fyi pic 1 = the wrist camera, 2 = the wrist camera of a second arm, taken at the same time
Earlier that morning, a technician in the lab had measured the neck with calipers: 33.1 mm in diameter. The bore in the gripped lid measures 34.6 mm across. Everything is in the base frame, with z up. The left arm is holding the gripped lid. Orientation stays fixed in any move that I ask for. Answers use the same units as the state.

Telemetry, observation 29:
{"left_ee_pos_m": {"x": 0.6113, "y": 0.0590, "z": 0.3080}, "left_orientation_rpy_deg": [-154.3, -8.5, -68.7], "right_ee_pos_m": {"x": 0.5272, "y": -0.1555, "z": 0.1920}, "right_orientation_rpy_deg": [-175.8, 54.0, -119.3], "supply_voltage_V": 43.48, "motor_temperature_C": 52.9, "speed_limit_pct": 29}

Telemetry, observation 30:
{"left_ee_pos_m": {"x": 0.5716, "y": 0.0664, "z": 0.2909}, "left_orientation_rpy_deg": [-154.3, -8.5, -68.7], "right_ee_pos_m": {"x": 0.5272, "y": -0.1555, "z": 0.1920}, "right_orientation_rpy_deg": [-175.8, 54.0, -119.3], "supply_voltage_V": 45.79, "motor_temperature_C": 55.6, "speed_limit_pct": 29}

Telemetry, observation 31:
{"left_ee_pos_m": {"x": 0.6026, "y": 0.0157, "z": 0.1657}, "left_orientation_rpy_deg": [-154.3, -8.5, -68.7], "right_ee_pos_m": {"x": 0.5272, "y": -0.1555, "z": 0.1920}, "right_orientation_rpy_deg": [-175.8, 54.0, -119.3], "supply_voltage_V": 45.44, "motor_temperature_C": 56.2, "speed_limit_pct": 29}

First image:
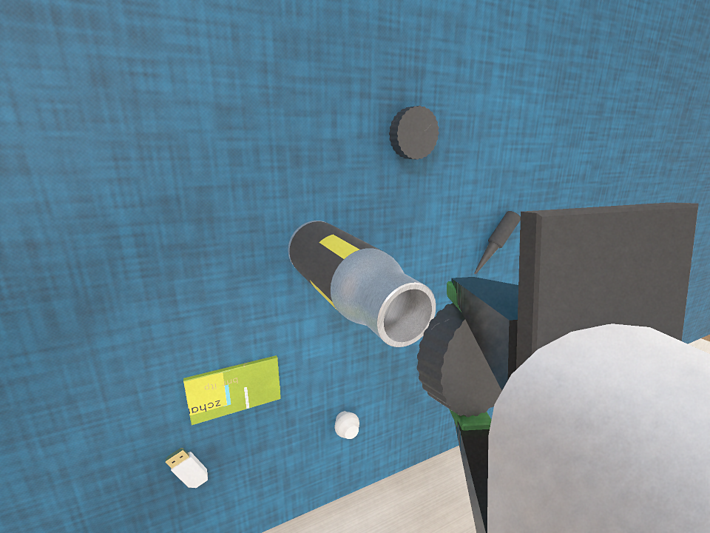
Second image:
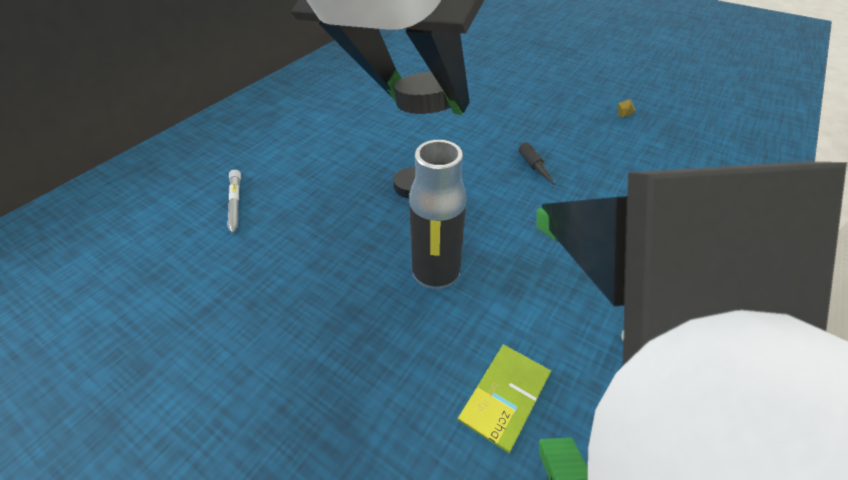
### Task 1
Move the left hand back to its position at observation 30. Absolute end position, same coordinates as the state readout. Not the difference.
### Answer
{"x": 0.5716, "y": 0.0664, "z": 0.2909}

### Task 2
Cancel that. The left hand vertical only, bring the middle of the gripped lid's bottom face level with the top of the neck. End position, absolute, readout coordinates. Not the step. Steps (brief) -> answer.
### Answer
Now at {"x": 0.6026, "y": 0.0157, "z": 0.1657}
Move by {"x": 0.0000, "y": 0.0000, "z": -0.0402}
x: 0.6026 + 0.0000 = 0.6026
y: 0.0157 + 0.0000 = 0.0157
z: 0.1657 - 0.0402 = 0.1255
So: {"x": 0.6026, "y": 0.0157, "z": 0.1255}
